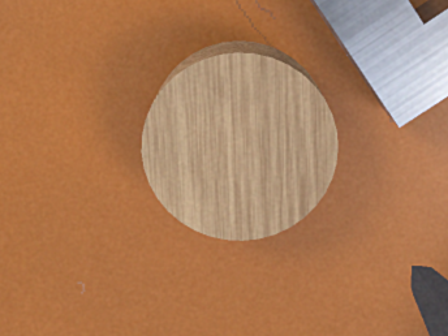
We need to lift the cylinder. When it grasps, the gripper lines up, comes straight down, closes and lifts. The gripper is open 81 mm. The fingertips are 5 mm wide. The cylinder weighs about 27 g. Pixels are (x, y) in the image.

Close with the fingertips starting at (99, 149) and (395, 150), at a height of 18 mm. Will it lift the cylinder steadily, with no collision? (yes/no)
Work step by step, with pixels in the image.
Way in: clear.
The fingers overlap it by 3 mm from their tips.
Width at the pads: 52 mm
Once gripped, the pads press on it head-on.
Weight: about 27 g
Center of mass: (239, 138), 1 mm horizontally from the middle of where it's gripped
The pads can hold that.
Answer: yes
